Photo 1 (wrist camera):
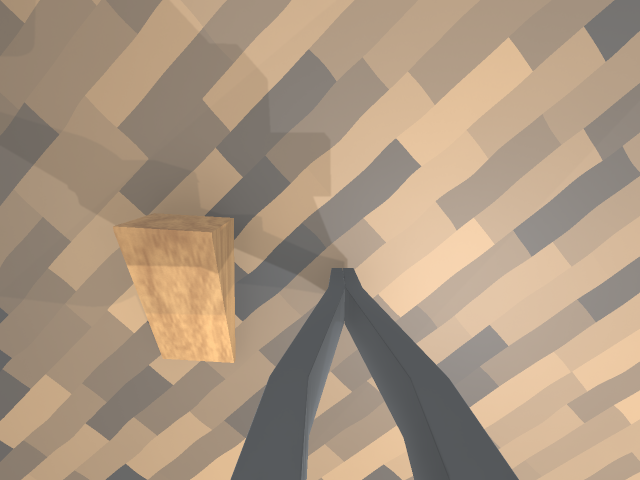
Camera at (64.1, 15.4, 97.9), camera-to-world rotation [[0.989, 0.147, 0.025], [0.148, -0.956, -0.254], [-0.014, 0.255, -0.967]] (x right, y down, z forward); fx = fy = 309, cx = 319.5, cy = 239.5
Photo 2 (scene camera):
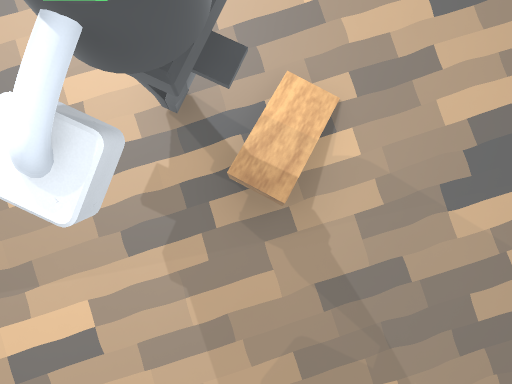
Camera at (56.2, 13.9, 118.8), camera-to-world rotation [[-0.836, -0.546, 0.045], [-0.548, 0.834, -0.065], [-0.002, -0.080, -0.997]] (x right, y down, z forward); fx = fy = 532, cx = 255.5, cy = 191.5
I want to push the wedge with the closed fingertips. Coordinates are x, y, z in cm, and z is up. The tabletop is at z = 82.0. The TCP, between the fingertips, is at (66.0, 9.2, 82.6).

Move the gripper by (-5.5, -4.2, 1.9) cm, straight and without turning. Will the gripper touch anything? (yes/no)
no
